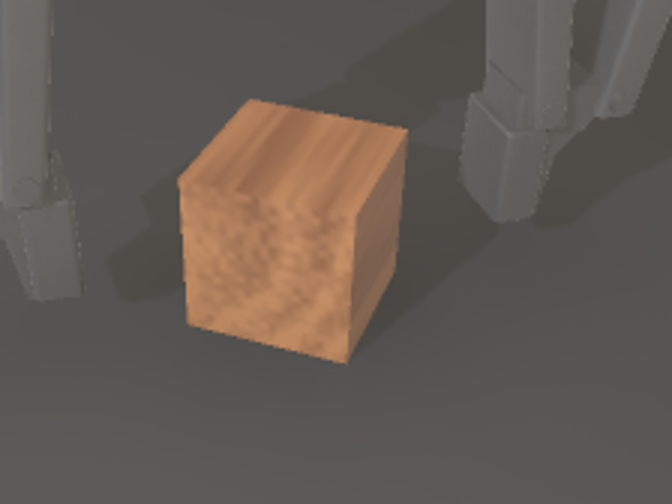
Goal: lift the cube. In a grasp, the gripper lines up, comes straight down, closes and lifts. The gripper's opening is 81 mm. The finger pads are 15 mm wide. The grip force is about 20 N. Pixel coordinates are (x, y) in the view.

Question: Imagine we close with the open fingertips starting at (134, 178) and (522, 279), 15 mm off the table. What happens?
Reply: It's held firmly, and lifts cleanly.
